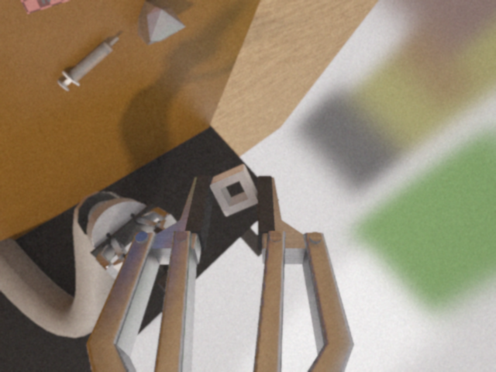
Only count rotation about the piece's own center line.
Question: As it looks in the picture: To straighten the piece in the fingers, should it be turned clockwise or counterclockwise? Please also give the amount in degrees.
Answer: 24 deg clockwise
